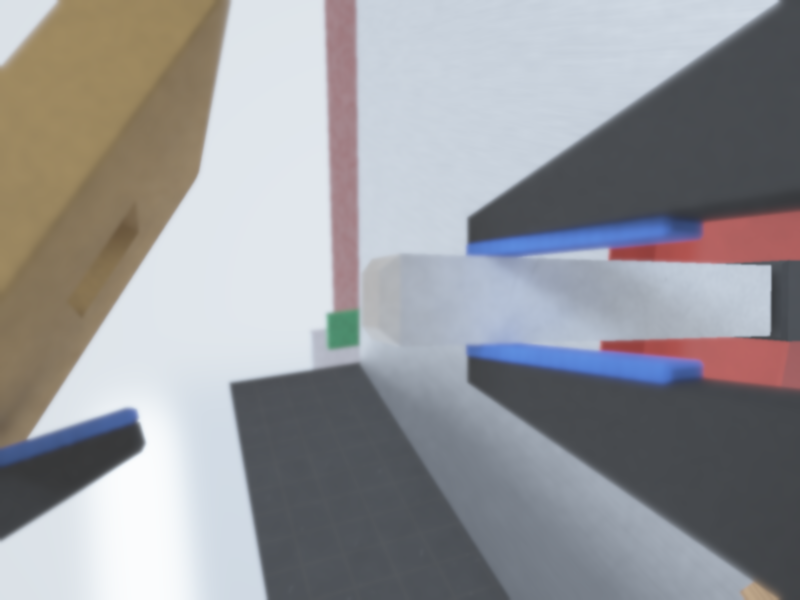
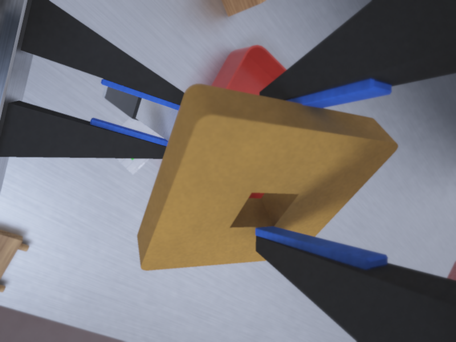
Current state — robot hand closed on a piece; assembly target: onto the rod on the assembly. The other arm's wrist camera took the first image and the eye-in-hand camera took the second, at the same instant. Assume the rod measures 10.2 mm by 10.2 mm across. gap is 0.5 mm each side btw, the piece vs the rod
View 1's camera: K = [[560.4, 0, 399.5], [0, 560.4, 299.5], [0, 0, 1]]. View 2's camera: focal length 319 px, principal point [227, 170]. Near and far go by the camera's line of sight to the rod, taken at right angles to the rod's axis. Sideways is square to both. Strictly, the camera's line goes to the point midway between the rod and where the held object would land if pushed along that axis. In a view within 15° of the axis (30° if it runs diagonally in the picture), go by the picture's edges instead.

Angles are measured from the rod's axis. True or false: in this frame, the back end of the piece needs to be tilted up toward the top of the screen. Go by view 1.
False
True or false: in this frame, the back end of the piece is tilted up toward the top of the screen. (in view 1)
True
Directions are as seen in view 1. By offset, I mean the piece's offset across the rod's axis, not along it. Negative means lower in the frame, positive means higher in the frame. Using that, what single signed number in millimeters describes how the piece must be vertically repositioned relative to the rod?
-3.6 mm
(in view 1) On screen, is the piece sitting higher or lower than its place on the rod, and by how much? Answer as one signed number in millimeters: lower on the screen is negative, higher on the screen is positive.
+3.6 mm
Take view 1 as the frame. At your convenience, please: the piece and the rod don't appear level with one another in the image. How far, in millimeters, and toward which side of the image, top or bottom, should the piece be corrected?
Toward the bottom, 3.6 mm
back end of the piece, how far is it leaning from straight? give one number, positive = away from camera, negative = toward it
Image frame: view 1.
+4°
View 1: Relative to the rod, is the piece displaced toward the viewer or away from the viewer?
Away from the viewer
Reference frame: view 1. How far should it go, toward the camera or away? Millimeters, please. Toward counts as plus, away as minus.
+0.7 mm
